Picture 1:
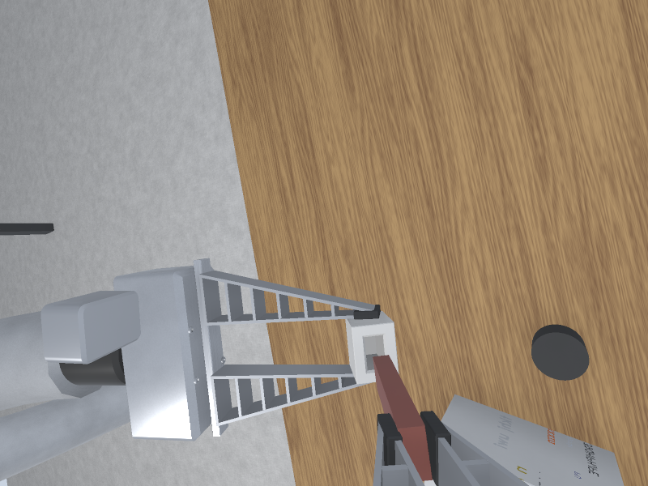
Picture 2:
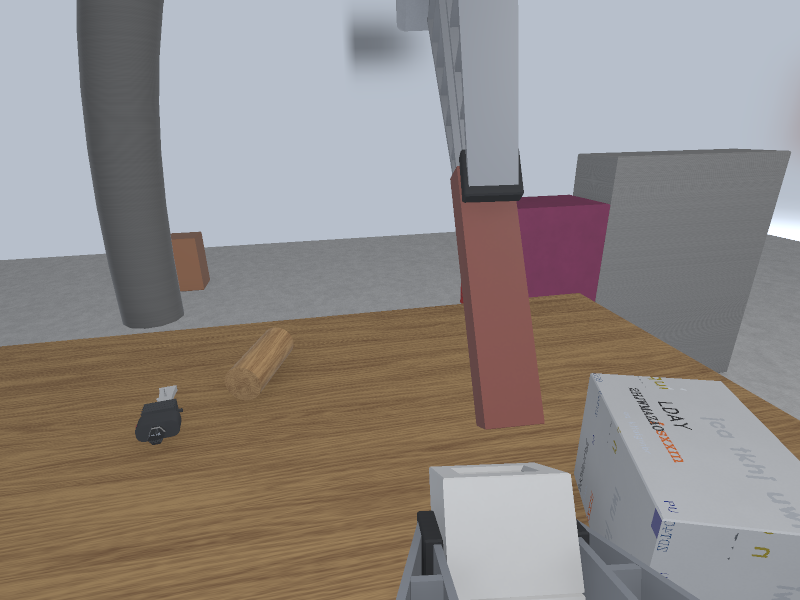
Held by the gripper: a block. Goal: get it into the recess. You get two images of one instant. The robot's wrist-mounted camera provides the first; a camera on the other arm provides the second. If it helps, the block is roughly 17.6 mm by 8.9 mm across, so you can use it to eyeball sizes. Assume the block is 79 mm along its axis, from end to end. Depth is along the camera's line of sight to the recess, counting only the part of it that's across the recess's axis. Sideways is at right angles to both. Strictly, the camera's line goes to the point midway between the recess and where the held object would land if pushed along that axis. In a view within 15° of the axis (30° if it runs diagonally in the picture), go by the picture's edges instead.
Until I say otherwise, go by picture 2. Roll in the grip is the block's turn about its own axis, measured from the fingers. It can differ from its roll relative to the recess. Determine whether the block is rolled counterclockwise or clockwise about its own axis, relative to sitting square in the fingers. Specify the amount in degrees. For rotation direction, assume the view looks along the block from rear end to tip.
Counterclockwise, 6°
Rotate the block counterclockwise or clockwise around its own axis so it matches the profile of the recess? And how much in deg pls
Clockwise, 2°
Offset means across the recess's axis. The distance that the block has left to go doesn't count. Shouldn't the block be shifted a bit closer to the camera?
Yes
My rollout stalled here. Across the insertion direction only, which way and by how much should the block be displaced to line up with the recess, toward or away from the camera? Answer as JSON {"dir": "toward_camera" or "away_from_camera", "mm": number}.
{"dir": "toward_camera", "mm": 2.6}
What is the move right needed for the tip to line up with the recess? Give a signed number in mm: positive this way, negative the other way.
-5.6
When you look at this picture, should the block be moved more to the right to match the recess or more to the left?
left
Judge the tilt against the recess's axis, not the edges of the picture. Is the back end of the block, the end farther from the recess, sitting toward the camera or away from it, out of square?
Toward the camera
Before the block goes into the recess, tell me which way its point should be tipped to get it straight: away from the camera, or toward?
Toward
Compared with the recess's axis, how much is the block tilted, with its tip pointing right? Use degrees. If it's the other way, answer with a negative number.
2
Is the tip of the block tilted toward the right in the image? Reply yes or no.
yes
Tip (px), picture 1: (382, 371)
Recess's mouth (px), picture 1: (375, 353)
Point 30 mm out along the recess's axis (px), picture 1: (388, 373)
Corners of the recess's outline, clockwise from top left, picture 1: (364, 337), (383, 335), (386, 369), (367, 371)
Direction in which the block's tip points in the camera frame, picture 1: [0.05, 0.01, 1.00]
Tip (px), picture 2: (509, 424)
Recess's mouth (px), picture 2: (493, 469)
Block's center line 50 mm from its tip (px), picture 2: (490, 259)
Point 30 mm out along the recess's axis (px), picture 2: (485, 364)
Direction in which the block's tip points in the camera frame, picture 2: [0.08, 0.99, -0.14]
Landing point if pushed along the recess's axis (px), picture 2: (513, 468)
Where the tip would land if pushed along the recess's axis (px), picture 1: (378, 363)
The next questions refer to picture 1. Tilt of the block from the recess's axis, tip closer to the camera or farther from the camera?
Farther
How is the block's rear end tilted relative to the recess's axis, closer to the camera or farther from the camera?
Closer
